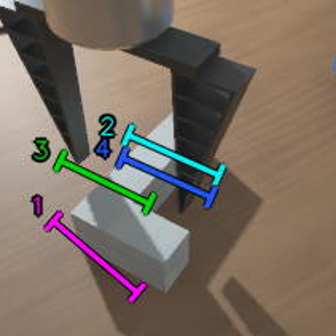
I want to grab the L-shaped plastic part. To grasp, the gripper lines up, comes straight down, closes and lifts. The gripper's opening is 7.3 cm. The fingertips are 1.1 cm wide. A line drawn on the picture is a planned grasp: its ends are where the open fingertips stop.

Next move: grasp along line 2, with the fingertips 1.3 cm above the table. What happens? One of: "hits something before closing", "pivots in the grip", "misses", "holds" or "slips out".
holds
